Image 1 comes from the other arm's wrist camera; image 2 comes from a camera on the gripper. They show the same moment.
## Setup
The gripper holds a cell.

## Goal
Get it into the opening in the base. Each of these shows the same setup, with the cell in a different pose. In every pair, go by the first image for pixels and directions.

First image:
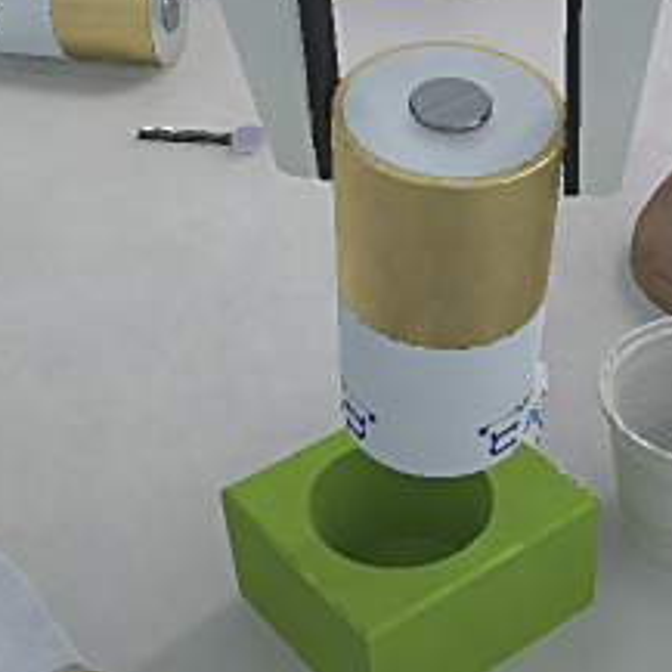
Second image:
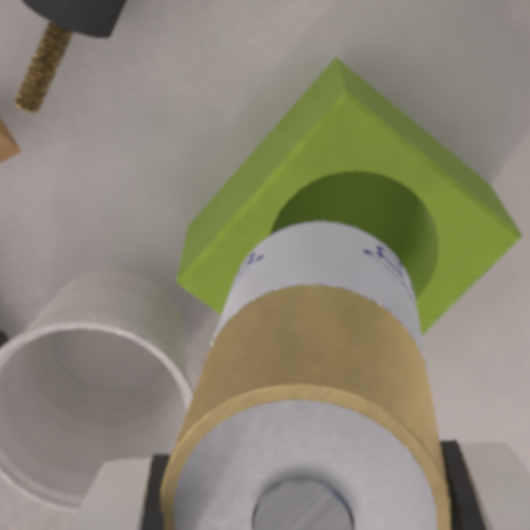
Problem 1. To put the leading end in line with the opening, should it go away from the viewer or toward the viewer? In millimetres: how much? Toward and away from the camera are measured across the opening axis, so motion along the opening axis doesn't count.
2.2 mm away

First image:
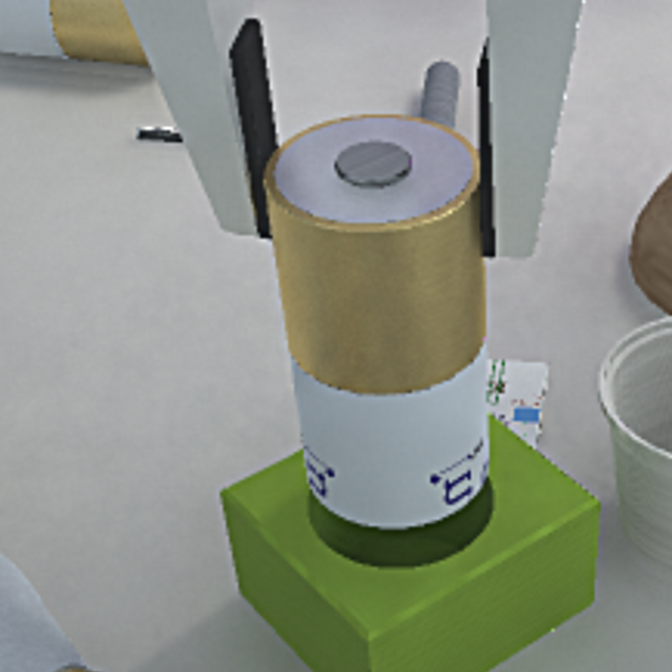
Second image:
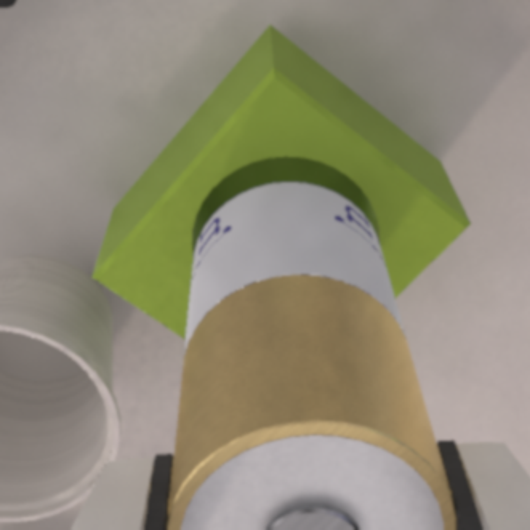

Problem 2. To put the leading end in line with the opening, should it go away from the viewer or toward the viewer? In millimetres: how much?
0.5 mm away

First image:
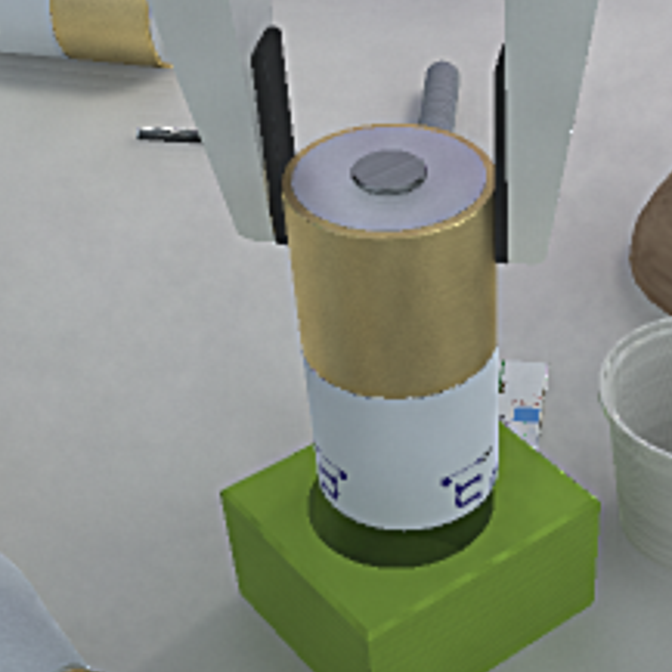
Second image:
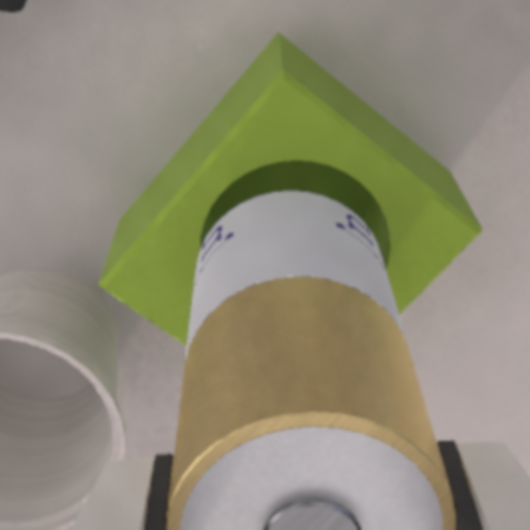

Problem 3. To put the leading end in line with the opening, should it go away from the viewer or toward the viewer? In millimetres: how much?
1.5 mm toward

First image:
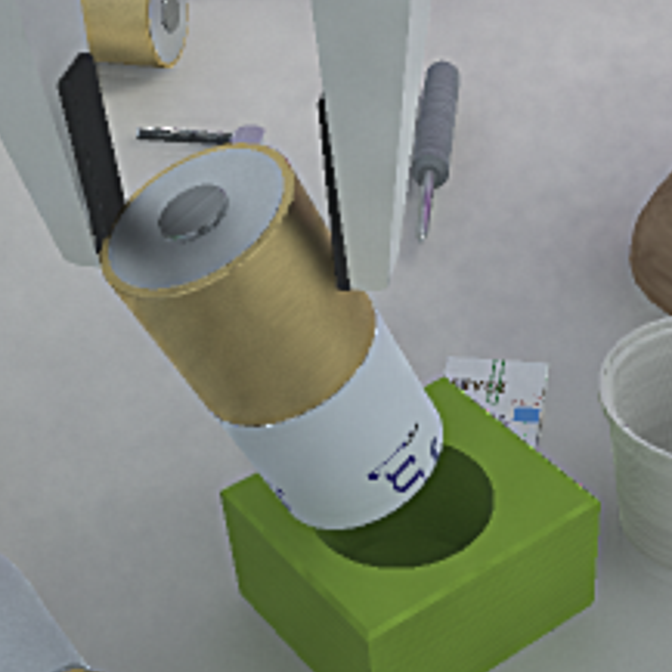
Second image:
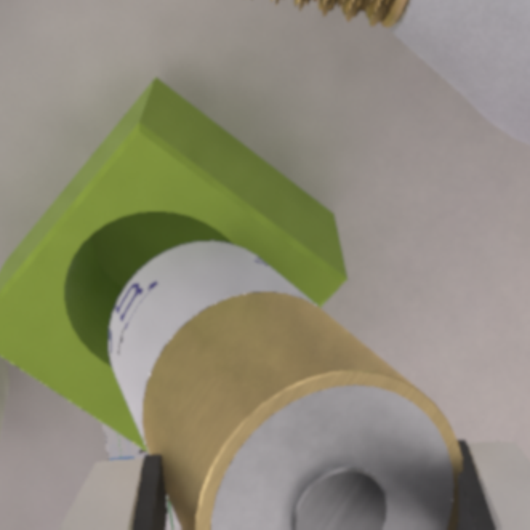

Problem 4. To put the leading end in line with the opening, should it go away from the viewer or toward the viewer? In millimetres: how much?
5.1 mm toward

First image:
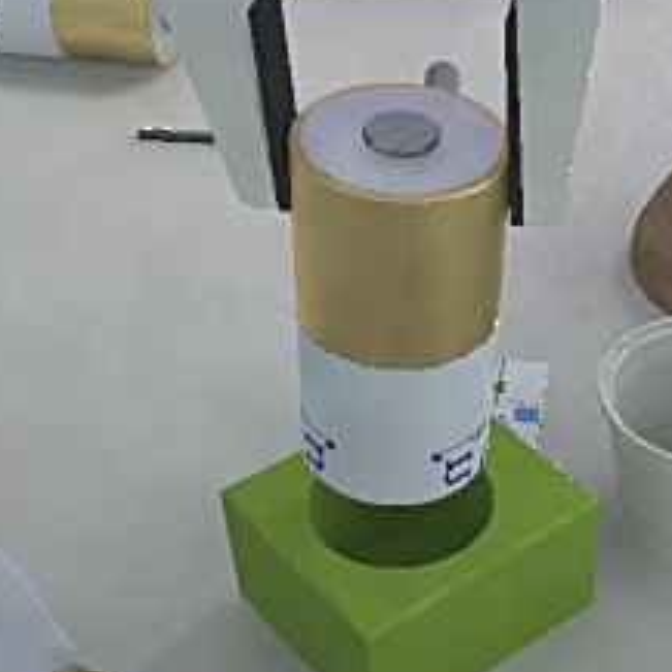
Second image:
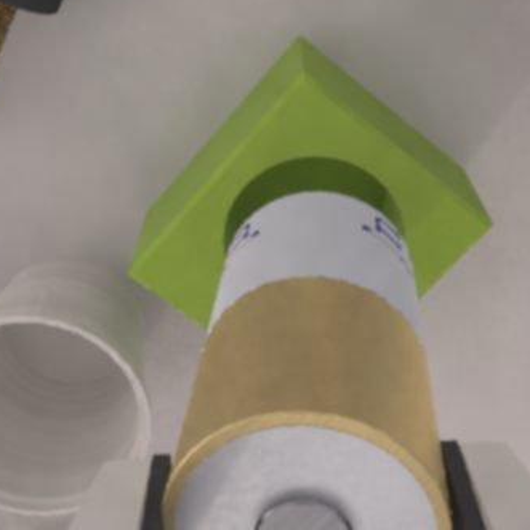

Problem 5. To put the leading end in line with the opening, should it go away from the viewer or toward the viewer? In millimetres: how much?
0.3 mm away

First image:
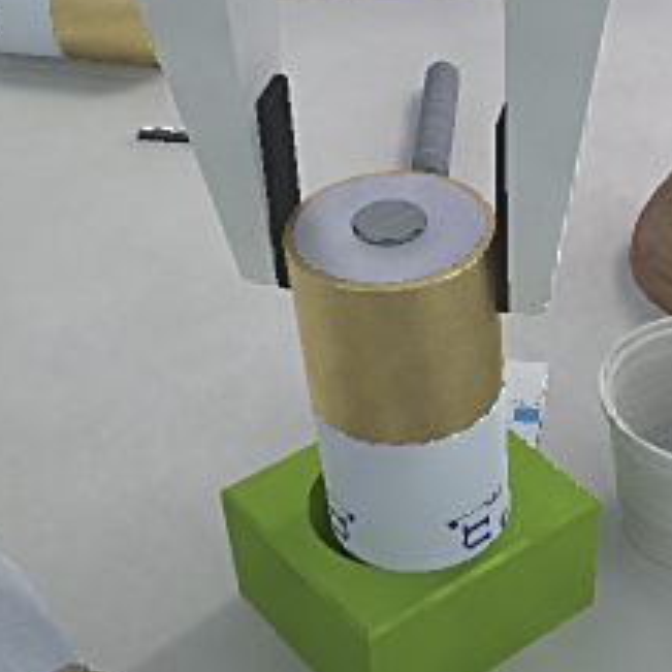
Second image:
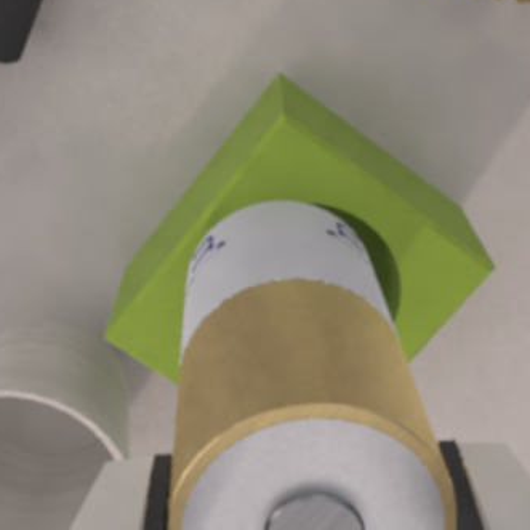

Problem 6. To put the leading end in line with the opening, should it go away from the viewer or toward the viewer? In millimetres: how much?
3.0 mm away
